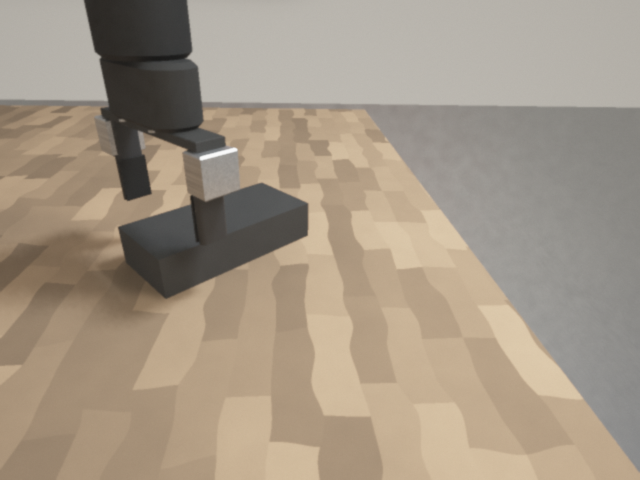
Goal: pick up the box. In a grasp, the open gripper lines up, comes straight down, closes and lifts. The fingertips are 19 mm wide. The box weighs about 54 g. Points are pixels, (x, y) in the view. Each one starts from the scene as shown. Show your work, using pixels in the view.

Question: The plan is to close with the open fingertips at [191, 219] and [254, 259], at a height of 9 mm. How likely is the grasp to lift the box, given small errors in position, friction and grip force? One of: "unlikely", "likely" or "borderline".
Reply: Way in: clear.
The fingers overlap it by 20 mm from their tips.
Width at the pads: 58 mm
Once gripped, the pads press on it head-on.
Weight: about 54 g
Center of mass: [221, 231], 1 mm horizontally from the middle of where it's gripped
The pads can hold that.
Answer: likely

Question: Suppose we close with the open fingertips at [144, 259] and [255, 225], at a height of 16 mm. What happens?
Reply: Way in: a finger hits the box at [144, 248].
Answer: A finger hits the box on the way in.

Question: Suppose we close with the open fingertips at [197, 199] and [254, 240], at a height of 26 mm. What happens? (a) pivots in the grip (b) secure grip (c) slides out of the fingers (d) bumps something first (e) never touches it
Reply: Way in: clear.
The fingers overlap it by 4 mm from their tips.
Width at the pads: 60 mm
Once gripped, the pads press on it about 5° from head-on.
Weight: about 54 g
Center of mass: [221, 231], 3 mm horizontally from the middle of where it's gripped
The pads can hold that.
Answer: b

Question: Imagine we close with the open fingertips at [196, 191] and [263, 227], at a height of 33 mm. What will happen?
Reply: Way in: clear.
Between the pads: nothing. They close 3 mm short of it.
Answer: The fingers miss it, and close on air.

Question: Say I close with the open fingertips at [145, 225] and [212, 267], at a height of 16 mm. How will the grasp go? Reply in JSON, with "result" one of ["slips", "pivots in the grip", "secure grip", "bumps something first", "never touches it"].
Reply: Way in: clear.
The fingers overlap it by 13 mm from their tips.
Width at the pads: 59 mm
Once gripped, the pads press on it head-on.
Weight: about 54 g
Center of mass: [221, 231], 37 mm horizontally from the middle of where it's gripped
The pads can hold that.
Answer: {"result": "secure grip"}

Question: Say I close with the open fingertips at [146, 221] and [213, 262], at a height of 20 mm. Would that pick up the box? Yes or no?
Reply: Way in: clear.
The fingers overlap it by 9 mm from their tips.
Width at the pads: 59 mm
Once gripped, the pads press on it head-on.
Weight: about 54 g
Center of mass: [221, 231], 36 mm horizontally from the middle of where it's gripped
The pads can hold that.
Answer: Yes
